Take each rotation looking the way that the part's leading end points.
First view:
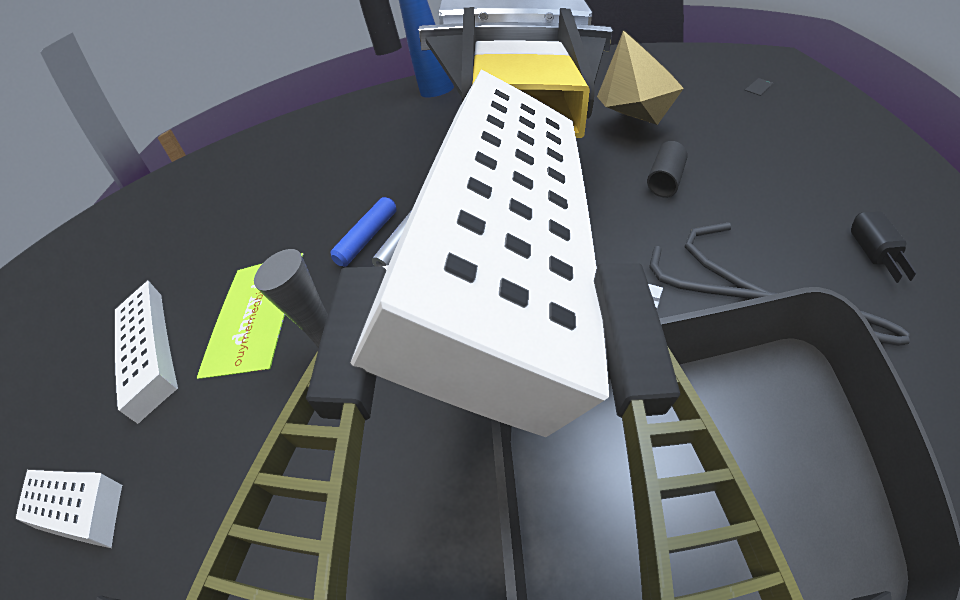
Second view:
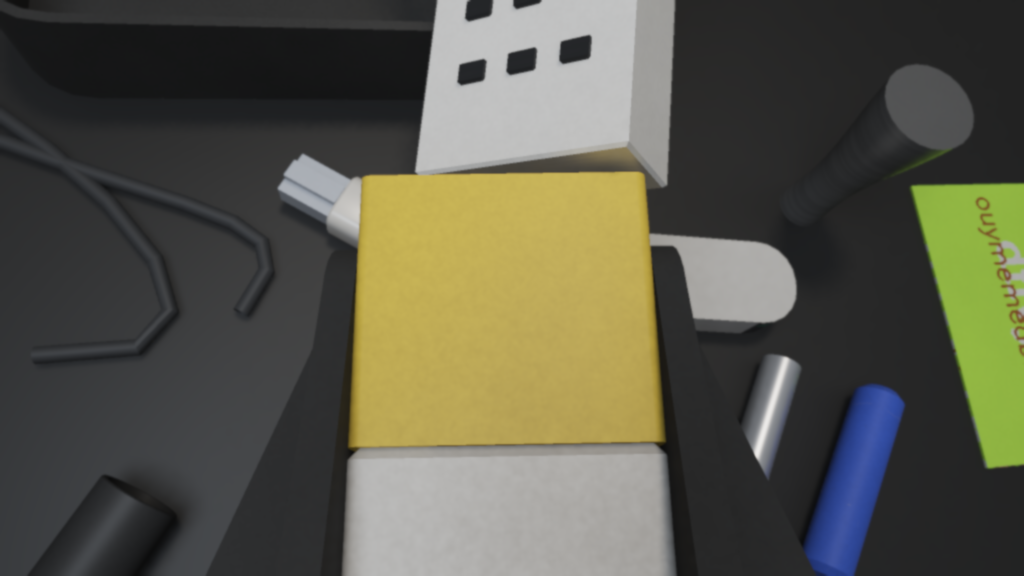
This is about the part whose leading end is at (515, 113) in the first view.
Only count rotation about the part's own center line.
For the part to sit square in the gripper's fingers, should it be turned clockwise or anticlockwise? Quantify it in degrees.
Anticlockwise, 30°
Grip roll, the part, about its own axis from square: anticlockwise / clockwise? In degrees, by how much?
Clockwise, 30°
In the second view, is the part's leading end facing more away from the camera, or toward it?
Toward
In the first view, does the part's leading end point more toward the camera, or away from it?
Away
